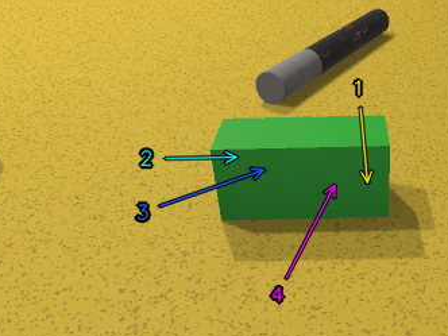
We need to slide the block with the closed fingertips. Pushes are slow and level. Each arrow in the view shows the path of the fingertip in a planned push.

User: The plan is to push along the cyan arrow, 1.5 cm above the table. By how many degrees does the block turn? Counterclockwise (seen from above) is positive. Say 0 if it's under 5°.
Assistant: 0
